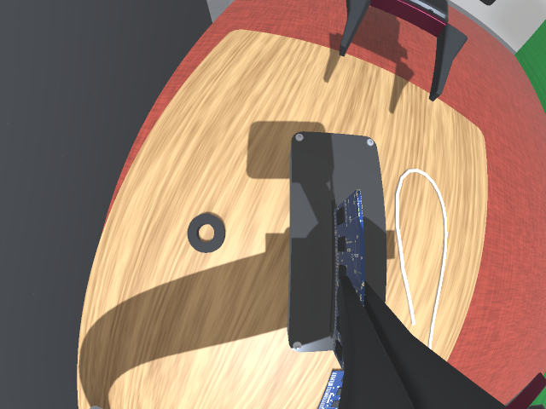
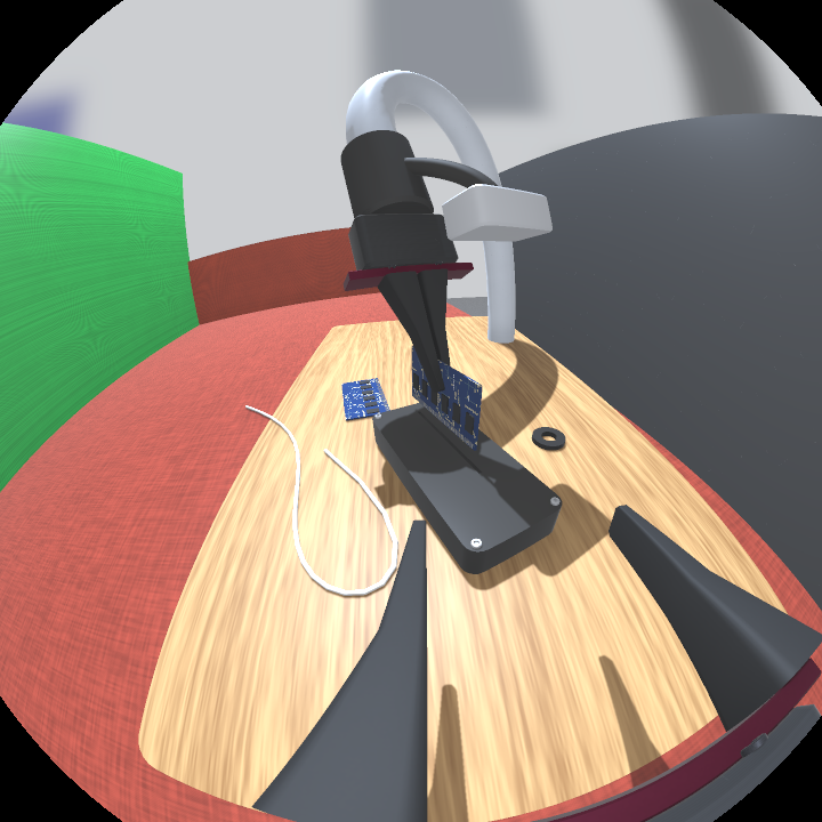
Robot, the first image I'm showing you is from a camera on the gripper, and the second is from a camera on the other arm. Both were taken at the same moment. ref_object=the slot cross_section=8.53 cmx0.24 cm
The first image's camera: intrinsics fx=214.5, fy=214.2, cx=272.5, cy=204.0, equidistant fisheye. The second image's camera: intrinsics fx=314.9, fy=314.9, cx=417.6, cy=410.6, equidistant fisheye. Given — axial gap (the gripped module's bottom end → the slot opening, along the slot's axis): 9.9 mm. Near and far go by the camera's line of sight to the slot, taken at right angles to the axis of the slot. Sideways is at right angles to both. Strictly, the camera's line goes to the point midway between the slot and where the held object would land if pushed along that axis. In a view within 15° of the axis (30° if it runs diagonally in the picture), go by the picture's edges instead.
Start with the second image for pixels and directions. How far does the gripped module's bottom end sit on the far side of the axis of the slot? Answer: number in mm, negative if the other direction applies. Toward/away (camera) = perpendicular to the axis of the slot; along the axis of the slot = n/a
+8.3

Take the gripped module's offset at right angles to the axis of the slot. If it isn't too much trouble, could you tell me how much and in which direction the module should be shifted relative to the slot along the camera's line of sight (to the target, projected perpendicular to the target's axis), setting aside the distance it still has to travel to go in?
8.3 mm toward the camera

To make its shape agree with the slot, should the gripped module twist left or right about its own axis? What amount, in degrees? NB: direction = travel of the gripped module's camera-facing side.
left, 1°

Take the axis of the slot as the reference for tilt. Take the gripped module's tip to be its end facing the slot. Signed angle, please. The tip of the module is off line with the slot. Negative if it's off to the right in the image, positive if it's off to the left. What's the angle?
2°
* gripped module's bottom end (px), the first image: (336, 283)
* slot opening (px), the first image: (334, 266)
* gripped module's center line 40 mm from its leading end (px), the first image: (360, 297)
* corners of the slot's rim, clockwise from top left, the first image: (331, 200), (335, 200), (333, 330), (329, 330)
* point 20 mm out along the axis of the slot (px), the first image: (344, 269)
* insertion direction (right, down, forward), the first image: [0.02, 0.22, 0.98]
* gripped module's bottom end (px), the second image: (439, 419)
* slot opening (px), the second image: (445, 438)
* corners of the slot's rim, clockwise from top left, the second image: (417, 412), (420, 411), (481, 471), (477, 472)
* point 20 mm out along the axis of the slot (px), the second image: (445, 412)
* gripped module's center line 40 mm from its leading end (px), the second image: (441, 365)
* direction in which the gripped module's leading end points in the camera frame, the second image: [0.01, 0.88, 0.47]
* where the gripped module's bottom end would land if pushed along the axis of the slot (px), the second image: (440, 431)
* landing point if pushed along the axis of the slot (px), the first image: (332, 281)
